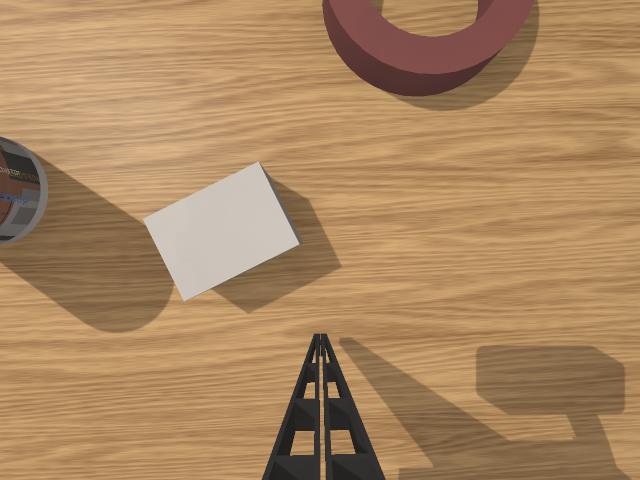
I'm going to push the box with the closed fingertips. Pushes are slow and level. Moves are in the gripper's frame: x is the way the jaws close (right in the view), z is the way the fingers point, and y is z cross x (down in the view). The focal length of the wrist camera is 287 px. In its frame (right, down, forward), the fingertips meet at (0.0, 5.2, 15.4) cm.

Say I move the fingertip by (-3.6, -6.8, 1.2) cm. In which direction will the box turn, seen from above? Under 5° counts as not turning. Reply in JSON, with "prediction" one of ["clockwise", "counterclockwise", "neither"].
{"prediction": "counterclockwise"}

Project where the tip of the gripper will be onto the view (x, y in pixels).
(250, 210)

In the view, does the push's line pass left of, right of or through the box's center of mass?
Right of it
